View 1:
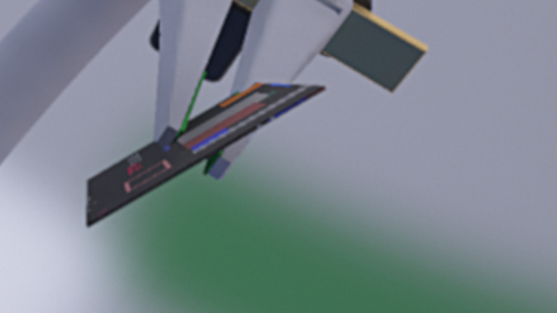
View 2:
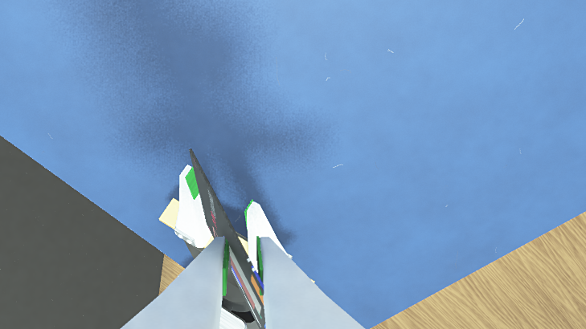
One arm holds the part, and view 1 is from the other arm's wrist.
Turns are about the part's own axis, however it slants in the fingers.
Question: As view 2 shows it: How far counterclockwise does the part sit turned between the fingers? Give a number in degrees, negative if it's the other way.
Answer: 28

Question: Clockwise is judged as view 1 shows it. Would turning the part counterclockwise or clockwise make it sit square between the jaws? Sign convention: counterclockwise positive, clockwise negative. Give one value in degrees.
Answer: 28

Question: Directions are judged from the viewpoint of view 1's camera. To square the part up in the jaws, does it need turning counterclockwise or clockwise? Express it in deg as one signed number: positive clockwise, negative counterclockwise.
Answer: -28
